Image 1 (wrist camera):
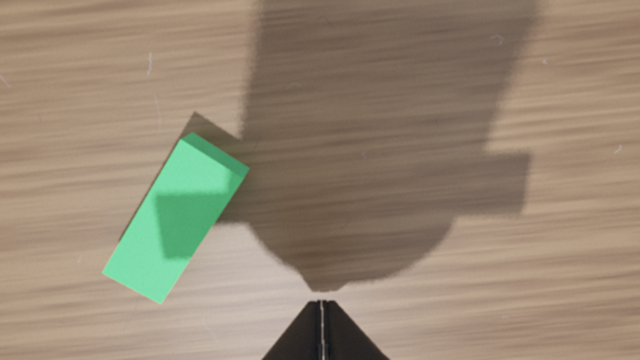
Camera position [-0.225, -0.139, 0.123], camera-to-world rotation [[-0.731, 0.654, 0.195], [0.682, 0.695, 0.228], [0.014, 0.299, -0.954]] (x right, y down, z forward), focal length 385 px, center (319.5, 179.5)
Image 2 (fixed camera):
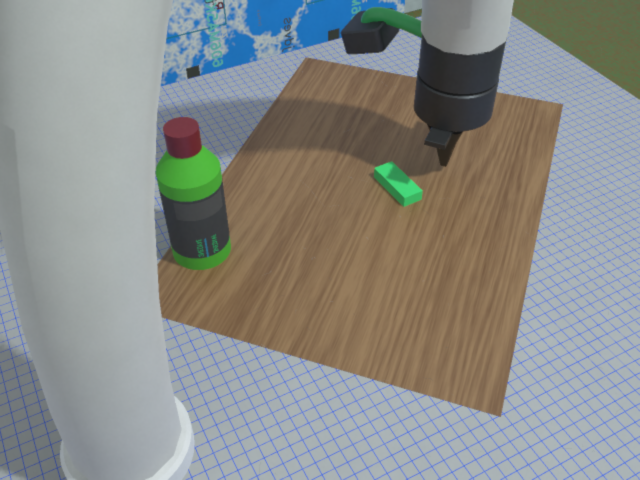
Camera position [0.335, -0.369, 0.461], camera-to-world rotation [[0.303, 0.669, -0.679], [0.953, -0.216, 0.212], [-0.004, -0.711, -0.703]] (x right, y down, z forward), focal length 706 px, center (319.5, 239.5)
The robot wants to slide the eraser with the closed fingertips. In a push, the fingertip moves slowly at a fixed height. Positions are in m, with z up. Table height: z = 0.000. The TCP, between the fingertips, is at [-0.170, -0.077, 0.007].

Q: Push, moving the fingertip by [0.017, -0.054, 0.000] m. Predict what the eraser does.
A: It slides, and turns clockwise by about 30° (seen from above).

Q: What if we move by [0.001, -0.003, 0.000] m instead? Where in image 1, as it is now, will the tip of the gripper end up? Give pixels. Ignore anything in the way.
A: [313, 303]

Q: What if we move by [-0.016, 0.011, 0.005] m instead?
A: [380, 307]
